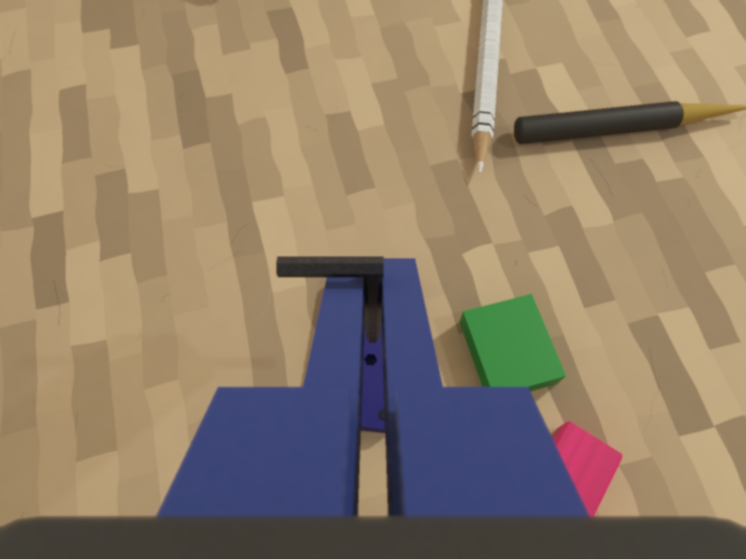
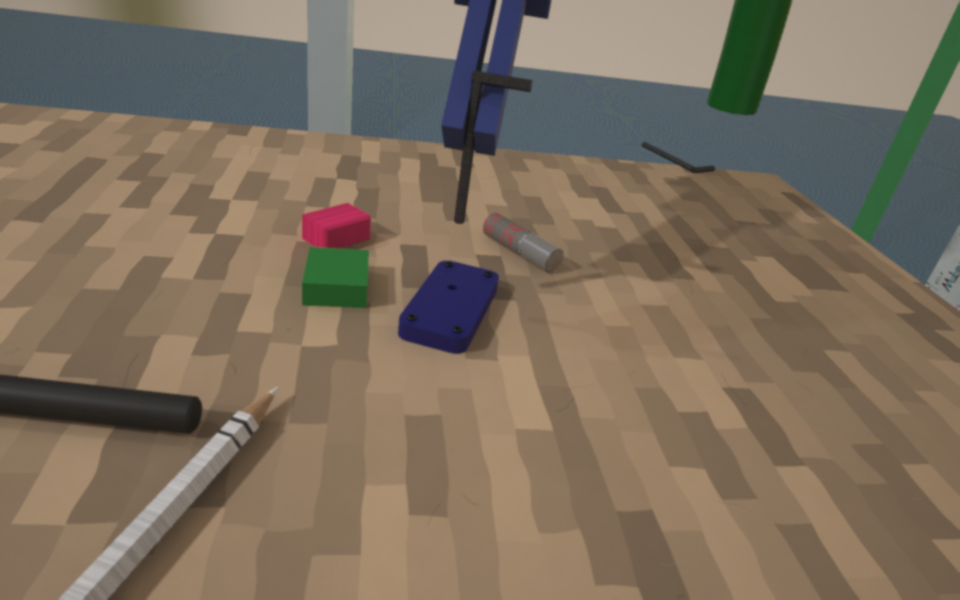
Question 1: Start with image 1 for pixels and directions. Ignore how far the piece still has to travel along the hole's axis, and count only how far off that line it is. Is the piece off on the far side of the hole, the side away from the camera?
No

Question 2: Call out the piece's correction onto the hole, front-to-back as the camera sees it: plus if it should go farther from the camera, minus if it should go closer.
+2.2 mm

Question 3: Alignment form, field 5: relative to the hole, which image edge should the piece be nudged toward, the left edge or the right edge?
Left edge

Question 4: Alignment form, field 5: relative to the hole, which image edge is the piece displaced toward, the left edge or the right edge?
Right edge

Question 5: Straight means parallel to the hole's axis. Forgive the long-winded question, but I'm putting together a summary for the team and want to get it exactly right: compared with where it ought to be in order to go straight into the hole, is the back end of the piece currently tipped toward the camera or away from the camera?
Toward

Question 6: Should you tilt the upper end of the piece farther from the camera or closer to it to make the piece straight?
farther

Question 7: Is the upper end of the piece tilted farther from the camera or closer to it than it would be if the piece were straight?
closer

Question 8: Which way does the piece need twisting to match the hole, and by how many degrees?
Clockwise, 7°

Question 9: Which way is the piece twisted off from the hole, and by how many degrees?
Counterclockwise, 7°

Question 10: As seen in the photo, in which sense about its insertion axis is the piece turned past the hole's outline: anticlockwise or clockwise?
anticlockwise
